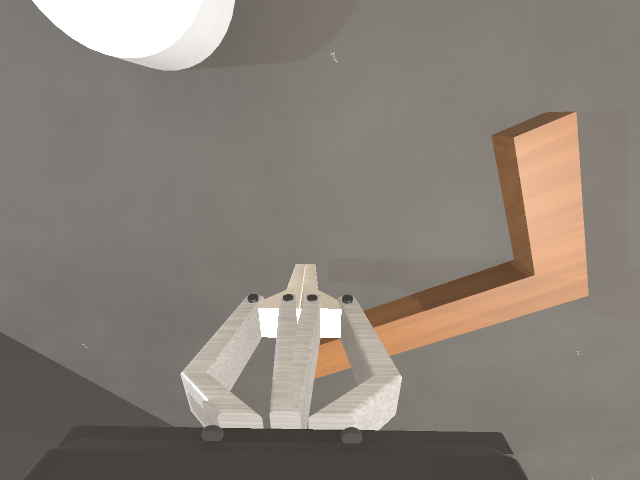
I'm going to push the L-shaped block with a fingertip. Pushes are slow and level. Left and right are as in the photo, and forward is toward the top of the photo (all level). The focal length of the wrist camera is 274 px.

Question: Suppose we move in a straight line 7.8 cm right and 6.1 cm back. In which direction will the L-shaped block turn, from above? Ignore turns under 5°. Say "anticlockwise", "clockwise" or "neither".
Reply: anticlockwise
